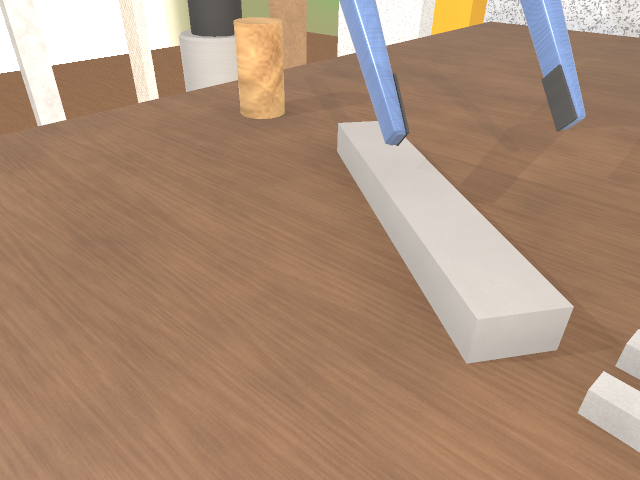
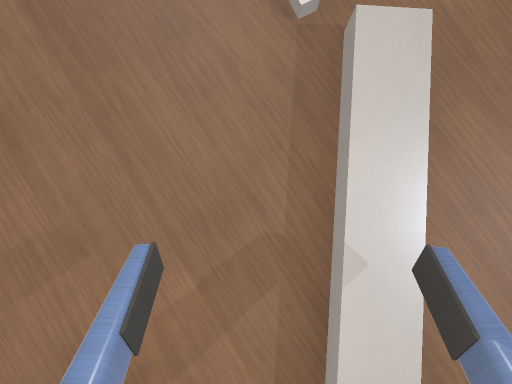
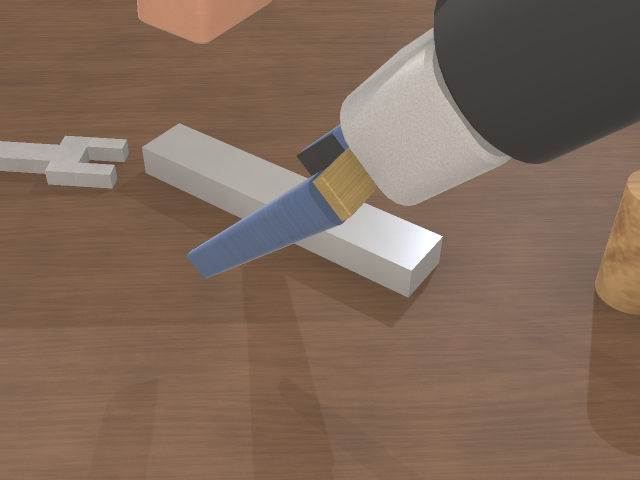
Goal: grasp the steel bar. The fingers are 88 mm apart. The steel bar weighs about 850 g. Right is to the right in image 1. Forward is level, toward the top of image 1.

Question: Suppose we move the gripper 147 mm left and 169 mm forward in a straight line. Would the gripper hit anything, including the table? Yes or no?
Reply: No
